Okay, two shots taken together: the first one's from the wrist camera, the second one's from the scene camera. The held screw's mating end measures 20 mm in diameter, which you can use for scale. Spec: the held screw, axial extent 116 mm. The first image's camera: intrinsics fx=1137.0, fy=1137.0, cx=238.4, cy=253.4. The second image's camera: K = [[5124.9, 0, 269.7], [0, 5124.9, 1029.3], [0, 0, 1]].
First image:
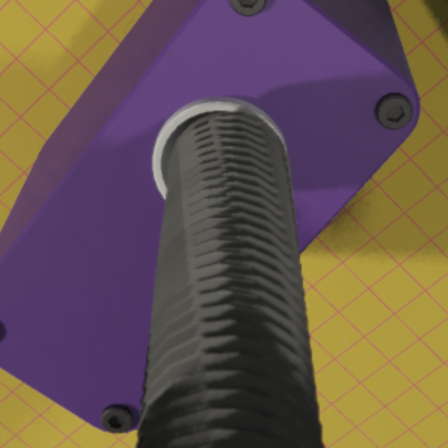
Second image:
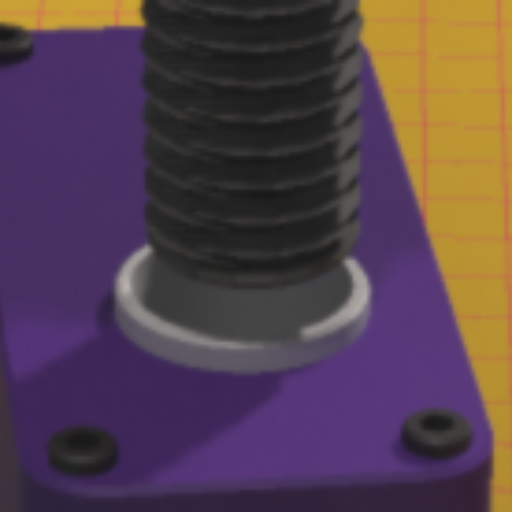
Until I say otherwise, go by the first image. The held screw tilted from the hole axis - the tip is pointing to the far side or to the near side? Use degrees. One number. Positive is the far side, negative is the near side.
1
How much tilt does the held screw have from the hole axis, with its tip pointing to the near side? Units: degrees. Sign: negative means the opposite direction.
-1
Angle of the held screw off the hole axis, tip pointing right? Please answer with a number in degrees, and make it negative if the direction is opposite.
-2
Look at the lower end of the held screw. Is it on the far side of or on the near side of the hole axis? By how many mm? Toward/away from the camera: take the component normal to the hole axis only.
3.3 mm to the near side
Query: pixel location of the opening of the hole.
[220, 166]
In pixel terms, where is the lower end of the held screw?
[229, 164]
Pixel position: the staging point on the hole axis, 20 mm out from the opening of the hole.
[214, 216]
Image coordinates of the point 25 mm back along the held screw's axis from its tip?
[229, 229]
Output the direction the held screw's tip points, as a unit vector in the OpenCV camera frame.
[-0.01, -0.45, 0.89]
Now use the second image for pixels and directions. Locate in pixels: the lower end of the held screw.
[252, 238]
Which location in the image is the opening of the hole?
[242, 282]
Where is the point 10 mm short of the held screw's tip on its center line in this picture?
[252, 140]
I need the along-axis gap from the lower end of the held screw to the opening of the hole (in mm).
6.4
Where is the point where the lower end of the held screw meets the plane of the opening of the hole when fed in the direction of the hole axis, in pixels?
[251, 301]
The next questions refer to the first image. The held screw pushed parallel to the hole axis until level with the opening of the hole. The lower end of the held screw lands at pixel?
[231, 150]
